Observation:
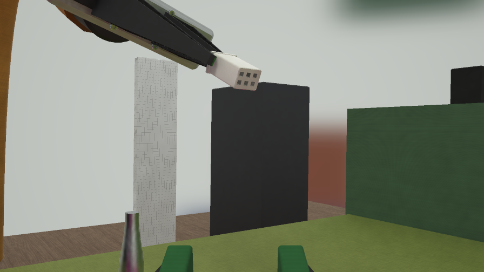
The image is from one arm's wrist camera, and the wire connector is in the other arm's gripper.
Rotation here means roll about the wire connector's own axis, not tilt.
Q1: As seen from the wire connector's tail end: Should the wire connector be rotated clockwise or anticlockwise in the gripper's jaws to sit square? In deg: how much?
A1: Anticlockwise, 16 deg
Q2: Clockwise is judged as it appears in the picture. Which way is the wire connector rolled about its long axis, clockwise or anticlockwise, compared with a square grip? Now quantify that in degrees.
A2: Anticlockwise, 16 deg
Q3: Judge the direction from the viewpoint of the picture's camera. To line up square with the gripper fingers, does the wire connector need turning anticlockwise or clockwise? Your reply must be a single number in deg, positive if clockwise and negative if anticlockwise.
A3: 16
